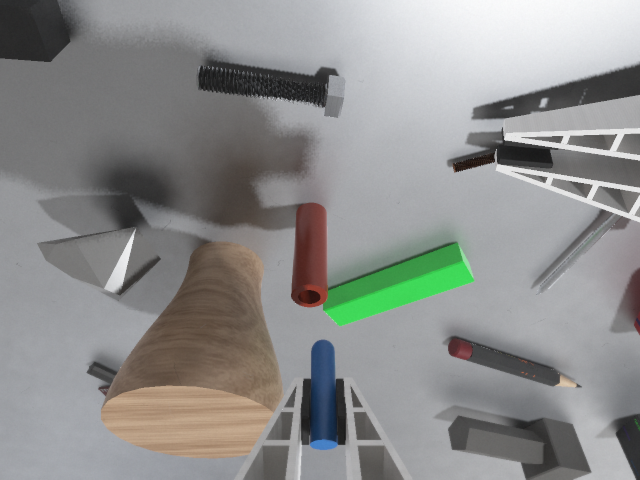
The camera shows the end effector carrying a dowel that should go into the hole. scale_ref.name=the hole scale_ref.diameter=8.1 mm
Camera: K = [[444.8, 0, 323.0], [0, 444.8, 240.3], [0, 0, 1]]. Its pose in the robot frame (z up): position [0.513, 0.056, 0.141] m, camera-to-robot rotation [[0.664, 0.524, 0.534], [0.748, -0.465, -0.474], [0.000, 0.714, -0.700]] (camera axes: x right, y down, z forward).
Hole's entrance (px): x=309, y=297
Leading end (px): x=322, y=341
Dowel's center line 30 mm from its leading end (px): x=323, y=437
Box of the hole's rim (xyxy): [298, 290, 320, 303]
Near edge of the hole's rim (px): x=309, y=290
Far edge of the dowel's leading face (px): x=322, y=344
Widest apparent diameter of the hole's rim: 23 px
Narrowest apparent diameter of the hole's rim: 14 px
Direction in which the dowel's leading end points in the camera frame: [-0.01, -0.71, 0.70]
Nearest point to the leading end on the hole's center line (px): x=307, y=346
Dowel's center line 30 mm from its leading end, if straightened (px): x=322, y=437
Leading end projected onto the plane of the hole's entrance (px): x=323, y=291
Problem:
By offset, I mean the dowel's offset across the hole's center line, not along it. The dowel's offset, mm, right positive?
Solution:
4.8 mm
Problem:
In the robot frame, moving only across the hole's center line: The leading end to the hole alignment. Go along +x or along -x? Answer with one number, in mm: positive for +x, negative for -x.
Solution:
-0.9
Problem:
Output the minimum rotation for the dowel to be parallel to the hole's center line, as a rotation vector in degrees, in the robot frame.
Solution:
[0, 0, 0]
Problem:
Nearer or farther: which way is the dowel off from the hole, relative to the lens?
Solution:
Nearer
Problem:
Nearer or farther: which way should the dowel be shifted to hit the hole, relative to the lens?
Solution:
Farther
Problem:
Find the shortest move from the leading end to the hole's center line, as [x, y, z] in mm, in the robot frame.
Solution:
[-0.9, -5.7, 0.0]
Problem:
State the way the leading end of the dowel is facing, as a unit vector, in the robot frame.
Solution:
[-0.01, -0.01, -1.00]
